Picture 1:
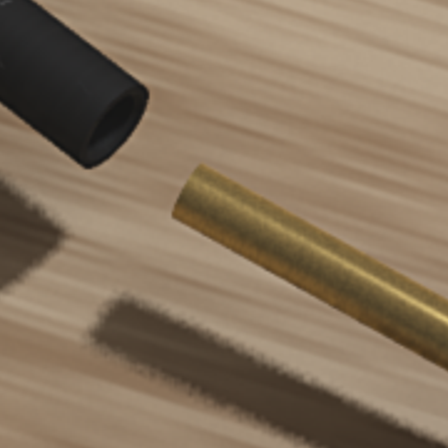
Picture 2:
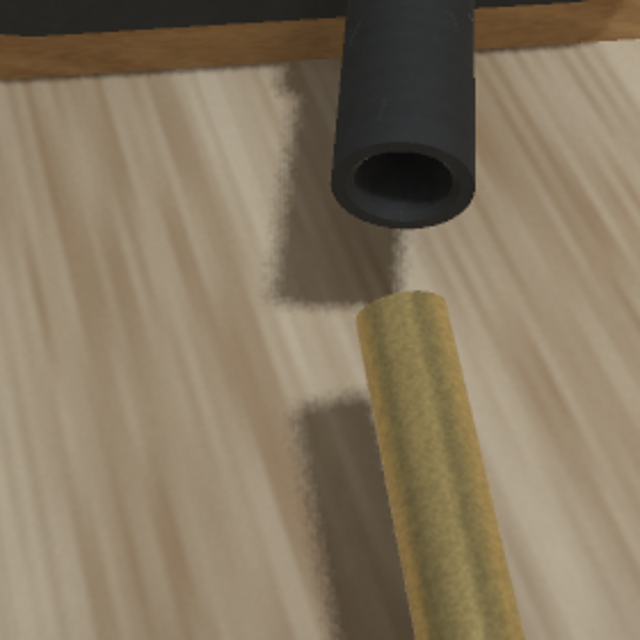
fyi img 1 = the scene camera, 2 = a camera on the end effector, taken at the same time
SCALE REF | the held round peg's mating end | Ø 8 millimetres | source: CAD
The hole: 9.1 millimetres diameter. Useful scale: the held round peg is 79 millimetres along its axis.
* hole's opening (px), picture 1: (114, 127)
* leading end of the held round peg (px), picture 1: (187, 190)
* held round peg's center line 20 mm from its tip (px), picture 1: (323, 266)
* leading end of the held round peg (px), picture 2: (401, 314)
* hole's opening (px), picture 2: (403, 187)
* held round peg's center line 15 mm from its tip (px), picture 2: (435, 476)
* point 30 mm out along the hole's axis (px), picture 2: (389, 496)
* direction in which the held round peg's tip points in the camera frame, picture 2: [-0.26, -0.83, 0.50]
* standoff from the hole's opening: 12.6 mm
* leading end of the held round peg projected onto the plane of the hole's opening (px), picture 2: (406, 199)
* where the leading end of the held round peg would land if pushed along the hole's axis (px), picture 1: (114, 134)
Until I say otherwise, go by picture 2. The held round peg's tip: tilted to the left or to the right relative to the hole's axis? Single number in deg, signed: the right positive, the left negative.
-12.7
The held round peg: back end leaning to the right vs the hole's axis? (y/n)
yes
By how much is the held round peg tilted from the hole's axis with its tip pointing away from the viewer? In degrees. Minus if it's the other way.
-3.6
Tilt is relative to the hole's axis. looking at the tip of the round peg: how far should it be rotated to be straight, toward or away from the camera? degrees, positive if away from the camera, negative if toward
+3.6°
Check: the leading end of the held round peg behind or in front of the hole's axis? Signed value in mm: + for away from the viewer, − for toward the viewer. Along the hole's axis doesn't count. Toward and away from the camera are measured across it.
+1.7
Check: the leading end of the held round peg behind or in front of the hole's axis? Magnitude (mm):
1.7 mm behind
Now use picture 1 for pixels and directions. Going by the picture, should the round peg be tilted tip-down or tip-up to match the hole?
tip-up
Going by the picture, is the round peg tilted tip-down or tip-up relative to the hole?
tip-down
